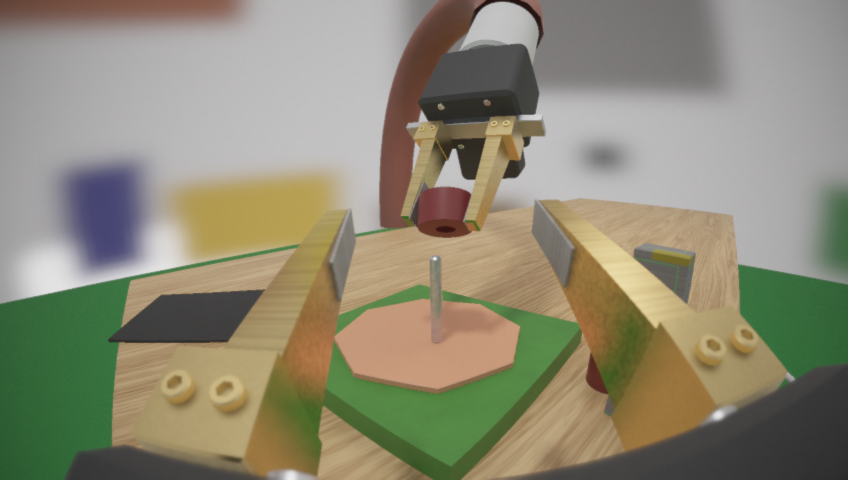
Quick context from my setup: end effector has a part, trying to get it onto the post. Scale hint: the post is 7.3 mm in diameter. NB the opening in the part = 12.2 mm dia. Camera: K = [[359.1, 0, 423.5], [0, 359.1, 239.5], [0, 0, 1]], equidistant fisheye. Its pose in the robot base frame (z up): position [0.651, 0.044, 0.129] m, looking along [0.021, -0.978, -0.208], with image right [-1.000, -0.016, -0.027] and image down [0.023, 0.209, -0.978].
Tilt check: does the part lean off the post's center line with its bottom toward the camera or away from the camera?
toward
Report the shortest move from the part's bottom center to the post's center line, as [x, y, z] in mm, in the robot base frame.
[6.5, 7.7, 0.0]
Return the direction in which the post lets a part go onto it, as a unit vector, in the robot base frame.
[0.00, 0.00, -1.00]
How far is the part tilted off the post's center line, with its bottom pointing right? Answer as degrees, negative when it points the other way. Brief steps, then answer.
Bottom at (445, 229)
20 mm back along its center line: (446, 198)
If it were straight, that would be at (445, 195)
The difference has a component of 1.3 px right
At about 1.67 px/mm, that's 1.3 / 1.67 = 0.8 mm
Its top leans asin(0.8 / 20) = 2° that way, so its bottom points left
Answer: -2
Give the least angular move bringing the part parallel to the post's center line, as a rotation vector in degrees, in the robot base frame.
[-29, 3, 0]
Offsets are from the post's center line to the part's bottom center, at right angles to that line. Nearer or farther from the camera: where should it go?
nearer
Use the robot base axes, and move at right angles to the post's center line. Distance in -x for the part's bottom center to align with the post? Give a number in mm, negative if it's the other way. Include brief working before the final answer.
Move right ≈ -6.3 mm, along [-1.00, 0.03, 0.00]
Move away from the camera ≈ -7.8 mm, along [-0.03, -1.00, 0.00]
x: -6.3 × -1.0 + -7.8 × -0.03 = 6.5 mm
Answer: -6.5
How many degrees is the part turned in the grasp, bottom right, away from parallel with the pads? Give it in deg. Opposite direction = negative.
11
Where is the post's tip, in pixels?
(435, 256)
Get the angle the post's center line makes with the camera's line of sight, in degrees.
75°
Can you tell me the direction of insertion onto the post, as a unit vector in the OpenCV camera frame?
[0.03, 0.98, 0.21]
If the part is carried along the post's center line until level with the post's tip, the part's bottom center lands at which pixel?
(445, 252)
